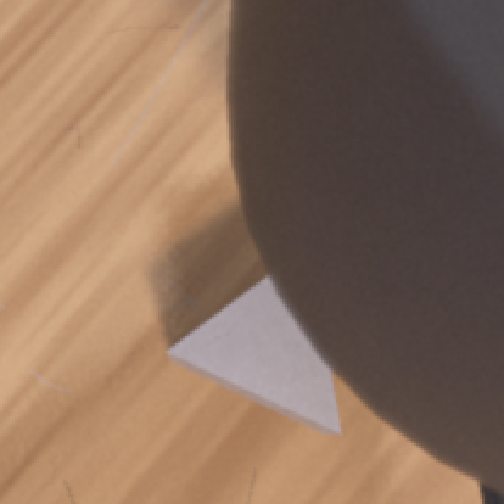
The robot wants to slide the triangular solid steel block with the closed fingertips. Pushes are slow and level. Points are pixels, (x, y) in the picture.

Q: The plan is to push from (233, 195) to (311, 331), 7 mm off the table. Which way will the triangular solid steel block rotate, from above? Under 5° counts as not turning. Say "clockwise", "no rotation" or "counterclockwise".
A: clockwise
